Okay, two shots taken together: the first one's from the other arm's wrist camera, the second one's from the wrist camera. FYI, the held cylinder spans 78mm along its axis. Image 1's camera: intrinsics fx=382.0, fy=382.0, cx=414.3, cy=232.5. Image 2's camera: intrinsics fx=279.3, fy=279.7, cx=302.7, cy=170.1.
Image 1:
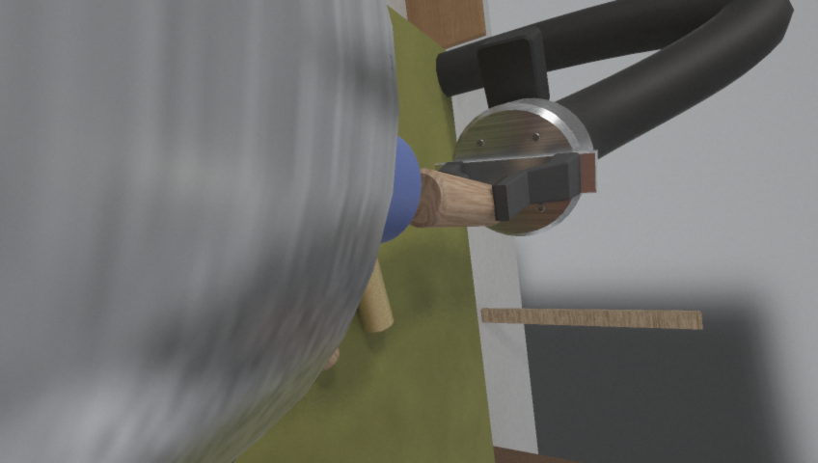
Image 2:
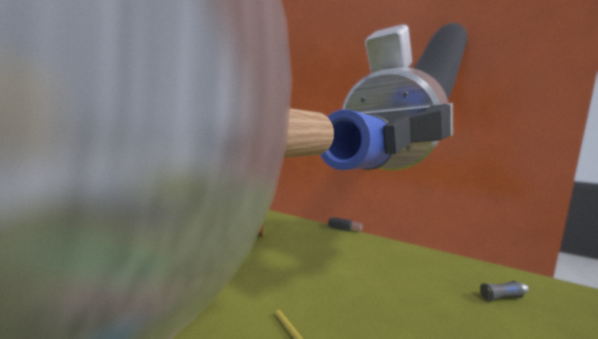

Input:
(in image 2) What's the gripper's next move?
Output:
Tilt the held cylinder's tail end 3 degrees toward the top of the picture, pivoting on its leading end. Move the held cylinder 1.8 mm toward the bottom of the picture and 2.2 mm to the near side. Then push it straight in.
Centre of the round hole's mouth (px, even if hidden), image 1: (374, 187)
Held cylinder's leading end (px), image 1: (419, 197)
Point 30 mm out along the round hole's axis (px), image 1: (423, 193)
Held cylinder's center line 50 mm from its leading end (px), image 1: (469, 203)
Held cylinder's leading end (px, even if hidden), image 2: (317, 134)
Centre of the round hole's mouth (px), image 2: (341, 140)
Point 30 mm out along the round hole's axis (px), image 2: (313, 137)
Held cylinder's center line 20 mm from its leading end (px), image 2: (294, 133)
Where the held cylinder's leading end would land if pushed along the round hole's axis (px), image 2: (339, 136)
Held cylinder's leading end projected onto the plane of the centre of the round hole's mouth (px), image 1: (379, 193)
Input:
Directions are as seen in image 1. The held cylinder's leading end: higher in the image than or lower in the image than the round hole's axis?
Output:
Lower
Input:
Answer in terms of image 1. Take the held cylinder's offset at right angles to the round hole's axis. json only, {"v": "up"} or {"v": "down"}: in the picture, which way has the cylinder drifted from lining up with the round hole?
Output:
{"v": "down"}
